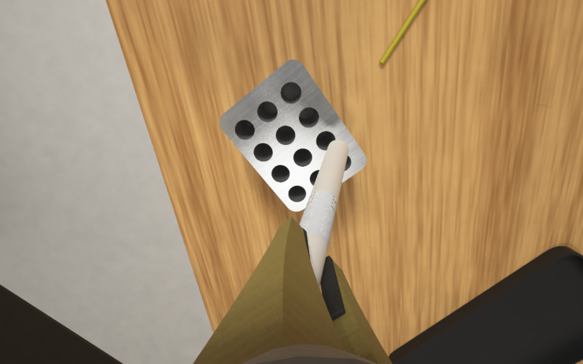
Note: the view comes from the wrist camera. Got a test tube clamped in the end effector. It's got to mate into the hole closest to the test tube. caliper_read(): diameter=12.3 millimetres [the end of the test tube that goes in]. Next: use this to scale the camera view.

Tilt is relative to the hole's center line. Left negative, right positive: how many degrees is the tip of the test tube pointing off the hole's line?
15°
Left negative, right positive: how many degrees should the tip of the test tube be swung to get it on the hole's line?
-15°
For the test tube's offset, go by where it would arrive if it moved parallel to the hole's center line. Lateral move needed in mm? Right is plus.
-3 mm
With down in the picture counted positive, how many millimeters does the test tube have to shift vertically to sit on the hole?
3 mm
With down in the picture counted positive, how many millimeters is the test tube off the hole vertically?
-3 mm
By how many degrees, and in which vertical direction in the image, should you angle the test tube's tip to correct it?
12° down
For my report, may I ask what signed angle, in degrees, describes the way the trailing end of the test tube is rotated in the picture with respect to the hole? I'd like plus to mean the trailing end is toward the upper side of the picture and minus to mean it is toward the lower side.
-12°
